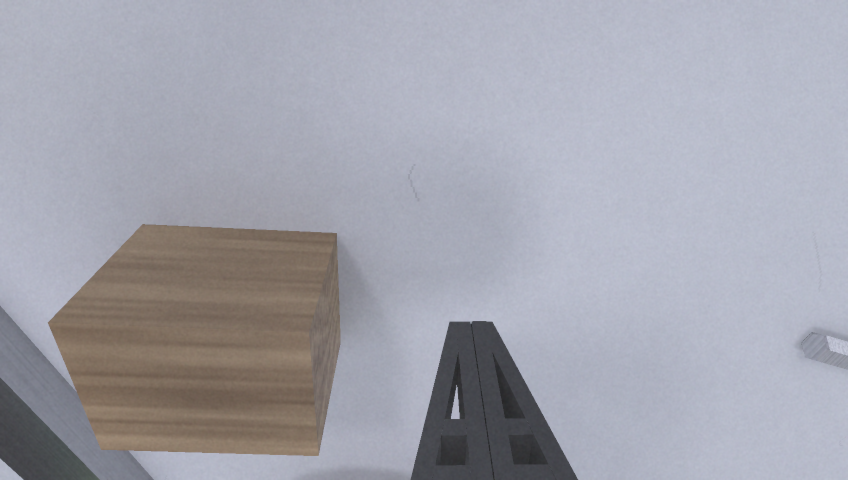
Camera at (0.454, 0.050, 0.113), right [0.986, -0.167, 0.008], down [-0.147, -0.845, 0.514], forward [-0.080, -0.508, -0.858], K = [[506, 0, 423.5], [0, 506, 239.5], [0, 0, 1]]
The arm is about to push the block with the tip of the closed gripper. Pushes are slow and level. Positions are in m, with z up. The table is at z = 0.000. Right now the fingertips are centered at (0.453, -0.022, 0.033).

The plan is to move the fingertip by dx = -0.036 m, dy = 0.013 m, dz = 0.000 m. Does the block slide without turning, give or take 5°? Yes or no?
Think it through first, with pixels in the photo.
The push goes from (470, 335) to (282, 311).
In the photo, it goes mostly left.
The center of mass is at (226, 334). Projected to the push's height, it's at (205, 377).
The push's line passes above the center of mass.
Pushing left, above the center of mass, turns it counterclockwise.
Answer: No

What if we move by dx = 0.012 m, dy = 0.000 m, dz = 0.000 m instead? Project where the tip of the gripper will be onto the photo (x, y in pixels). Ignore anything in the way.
(527, 327)

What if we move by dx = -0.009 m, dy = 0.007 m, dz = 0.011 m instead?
(422, 355)

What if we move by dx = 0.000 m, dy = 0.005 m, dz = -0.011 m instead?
(462, 284)

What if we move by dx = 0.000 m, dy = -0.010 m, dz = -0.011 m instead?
(471, 336)
